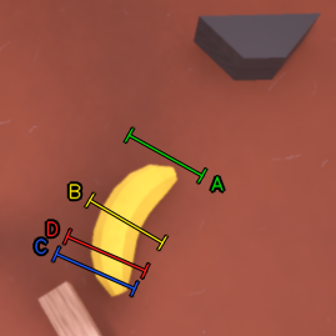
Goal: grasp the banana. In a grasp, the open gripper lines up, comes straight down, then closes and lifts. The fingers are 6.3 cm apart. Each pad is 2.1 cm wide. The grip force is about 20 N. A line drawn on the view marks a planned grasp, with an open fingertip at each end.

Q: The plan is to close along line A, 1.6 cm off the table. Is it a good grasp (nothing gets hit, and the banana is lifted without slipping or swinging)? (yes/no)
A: no
